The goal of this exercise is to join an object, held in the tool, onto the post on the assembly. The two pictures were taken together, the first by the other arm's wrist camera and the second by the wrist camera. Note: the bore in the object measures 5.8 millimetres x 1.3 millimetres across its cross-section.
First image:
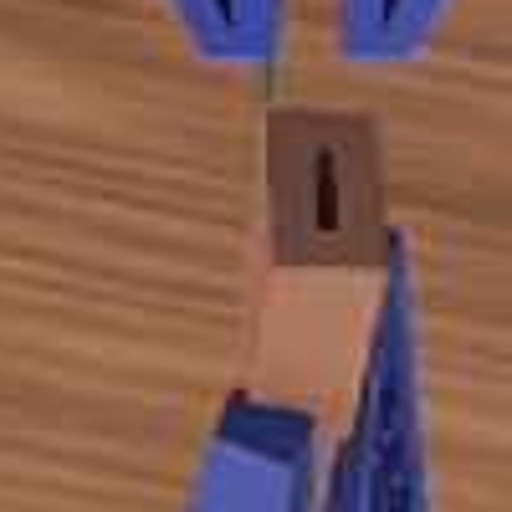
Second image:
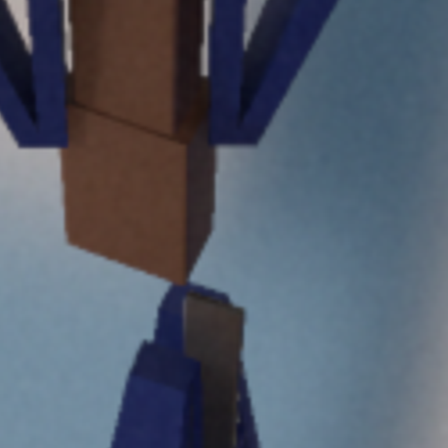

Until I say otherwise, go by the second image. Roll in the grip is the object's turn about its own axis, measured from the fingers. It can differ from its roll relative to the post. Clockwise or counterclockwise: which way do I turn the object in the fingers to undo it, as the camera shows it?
counterclockwise

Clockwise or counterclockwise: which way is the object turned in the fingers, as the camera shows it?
clockwise

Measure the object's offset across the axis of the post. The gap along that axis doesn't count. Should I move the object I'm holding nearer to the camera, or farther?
I should move it nearer.

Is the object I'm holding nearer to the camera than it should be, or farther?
It's farther than it should be.

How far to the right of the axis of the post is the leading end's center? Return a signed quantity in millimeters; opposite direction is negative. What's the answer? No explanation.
-6.6

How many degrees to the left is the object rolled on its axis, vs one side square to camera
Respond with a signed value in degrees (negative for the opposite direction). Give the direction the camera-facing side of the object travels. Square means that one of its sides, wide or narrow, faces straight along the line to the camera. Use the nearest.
+24
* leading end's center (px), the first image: x=325, y=188
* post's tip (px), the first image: x=263, y=66
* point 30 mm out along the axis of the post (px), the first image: x=228, y=320
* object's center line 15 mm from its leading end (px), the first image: x=302, y=319
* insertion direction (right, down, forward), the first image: [0.09, -0.54, -0.84]
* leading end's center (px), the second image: x=139, y=236
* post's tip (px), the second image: x=215, y=302
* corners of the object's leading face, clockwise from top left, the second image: x=96, y=184, x=215, y=227, x=184, y=289, x=64, y=244
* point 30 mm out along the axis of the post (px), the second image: x=226, y=83
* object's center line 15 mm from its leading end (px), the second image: x=138, y=132
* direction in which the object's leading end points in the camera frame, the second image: [-0.01, 0.52, 0.85]
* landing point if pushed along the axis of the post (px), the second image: x=139, y=237
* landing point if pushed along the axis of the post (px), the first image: x=326, y=187

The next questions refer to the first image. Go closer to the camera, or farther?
Farther.
